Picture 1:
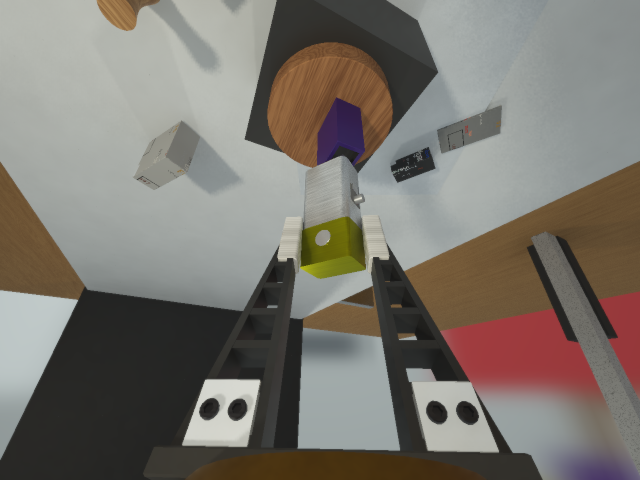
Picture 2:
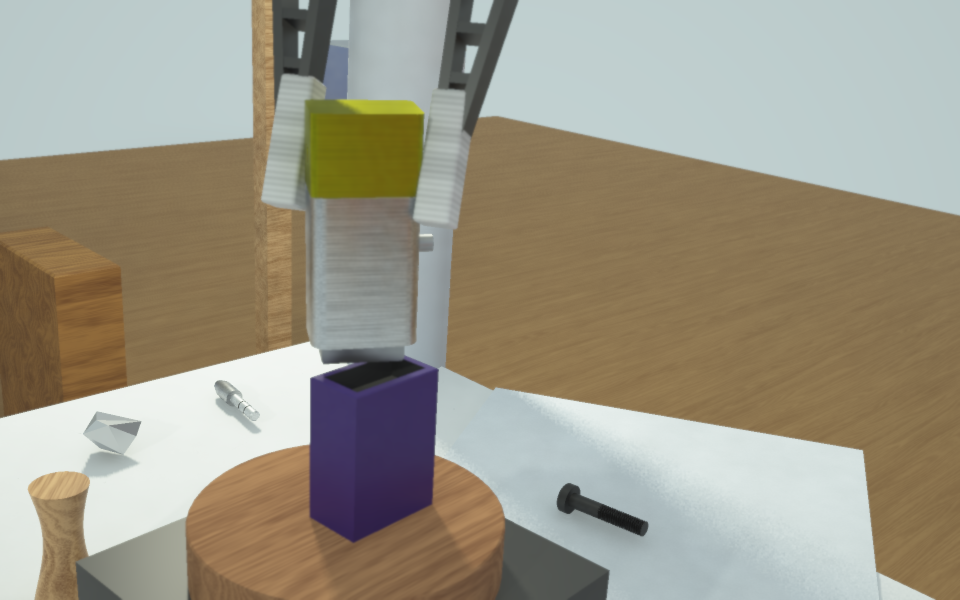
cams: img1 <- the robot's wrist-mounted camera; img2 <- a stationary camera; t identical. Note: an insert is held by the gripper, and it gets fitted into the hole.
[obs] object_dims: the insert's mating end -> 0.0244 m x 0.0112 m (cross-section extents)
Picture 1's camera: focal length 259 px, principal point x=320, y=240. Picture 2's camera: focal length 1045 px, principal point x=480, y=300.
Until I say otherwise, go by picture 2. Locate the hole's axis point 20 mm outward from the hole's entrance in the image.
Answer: x=377, y=309
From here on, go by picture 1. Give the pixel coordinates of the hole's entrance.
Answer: x=339, y=164
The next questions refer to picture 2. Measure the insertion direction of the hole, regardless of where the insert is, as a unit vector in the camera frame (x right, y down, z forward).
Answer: [-0.06, 0.95, 0.32]
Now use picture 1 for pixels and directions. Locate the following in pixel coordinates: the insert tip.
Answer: x=331, y=166
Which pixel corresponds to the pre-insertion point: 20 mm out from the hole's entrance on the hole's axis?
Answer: x=340, y=186
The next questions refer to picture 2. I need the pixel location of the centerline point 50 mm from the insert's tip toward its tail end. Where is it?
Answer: x=362, y=192
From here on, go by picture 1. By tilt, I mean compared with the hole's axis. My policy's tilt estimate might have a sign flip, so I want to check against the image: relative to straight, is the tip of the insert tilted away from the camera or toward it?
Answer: The tip is tilted toward the camera.
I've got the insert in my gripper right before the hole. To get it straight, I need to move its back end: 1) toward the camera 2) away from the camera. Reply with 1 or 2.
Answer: 1
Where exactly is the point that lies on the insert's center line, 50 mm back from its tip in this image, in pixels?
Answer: x=332, y=229
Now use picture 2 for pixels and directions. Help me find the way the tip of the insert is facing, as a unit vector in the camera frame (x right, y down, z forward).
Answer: [-0.05, 0.94, 0.35]
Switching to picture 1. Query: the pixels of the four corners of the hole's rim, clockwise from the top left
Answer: x=339, y=145, x=359, y=153, x=339, y=180, x=321, y=174
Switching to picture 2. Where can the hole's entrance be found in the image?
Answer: x=375, y=372
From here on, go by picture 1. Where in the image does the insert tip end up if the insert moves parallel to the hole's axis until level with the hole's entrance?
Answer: x=331, y=162
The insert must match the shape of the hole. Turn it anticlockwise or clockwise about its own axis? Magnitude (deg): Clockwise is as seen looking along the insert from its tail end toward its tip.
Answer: Anticlockwise, 35°
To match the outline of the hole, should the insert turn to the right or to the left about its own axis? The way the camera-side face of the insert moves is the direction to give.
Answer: Left
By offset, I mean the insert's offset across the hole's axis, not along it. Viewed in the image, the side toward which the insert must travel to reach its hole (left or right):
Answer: Right
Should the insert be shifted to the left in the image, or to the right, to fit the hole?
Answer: It should be shifted to the right.
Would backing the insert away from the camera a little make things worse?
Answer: No
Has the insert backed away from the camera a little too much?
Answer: No
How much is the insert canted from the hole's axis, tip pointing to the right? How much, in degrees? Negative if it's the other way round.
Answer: 0
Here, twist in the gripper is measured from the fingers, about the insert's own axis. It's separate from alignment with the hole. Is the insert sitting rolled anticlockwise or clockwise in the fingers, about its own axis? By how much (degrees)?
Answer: Anticlockwise, 29°
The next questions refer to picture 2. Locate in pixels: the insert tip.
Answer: x=360, y=355
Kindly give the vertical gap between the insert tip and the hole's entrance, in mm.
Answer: 3.8 mm
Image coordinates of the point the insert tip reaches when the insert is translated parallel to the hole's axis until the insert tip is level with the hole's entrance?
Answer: x=360, y=367
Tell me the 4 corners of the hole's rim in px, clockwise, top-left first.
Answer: x=323, y=377, x=392, y=354, x=426, y=368, x=357, y=392
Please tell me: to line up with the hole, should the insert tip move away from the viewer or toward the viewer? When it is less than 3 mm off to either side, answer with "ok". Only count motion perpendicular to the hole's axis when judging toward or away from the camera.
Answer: Toward
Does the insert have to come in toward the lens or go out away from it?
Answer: in
